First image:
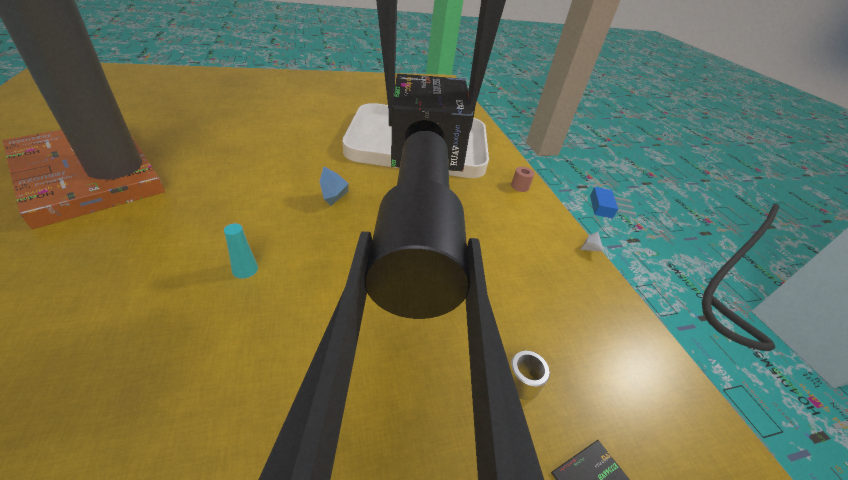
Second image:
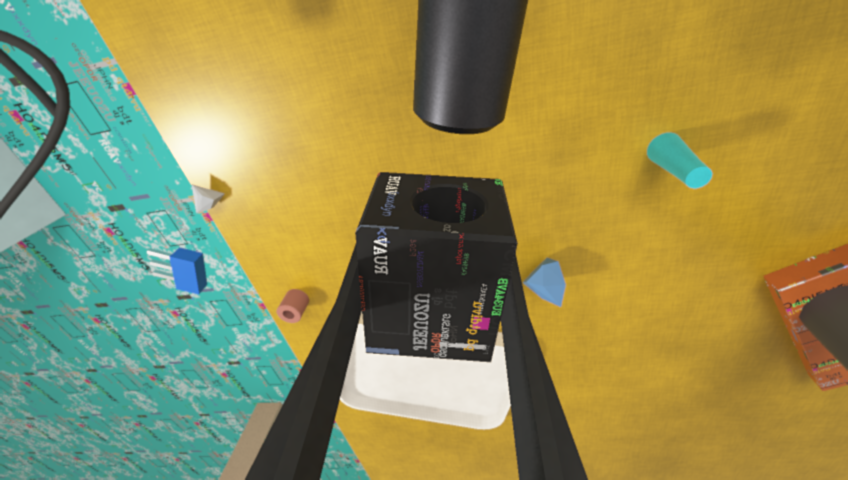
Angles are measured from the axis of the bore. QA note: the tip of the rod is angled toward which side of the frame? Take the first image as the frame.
Right
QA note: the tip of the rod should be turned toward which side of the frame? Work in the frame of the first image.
Left
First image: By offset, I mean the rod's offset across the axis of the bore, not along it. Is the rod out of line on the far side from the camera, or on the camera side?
On the camera side, 7.2 mm.
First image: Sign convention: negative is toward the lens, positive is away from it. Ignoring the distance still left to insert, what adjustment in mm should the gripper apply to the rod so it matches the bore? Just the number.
7.2
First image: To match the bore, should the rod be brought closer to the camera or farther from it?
Farther
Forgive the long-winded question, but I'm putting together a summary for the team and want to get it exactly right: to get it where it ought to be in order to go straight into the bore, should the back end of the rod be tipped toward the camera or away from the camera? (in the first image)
Away
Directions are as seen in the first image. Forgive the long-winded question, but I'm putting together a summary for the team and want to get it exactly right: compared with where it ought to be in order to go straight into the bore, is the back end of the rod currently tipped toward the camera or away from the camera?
Toward
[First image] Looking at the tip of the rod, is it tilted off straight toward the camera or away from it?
Away
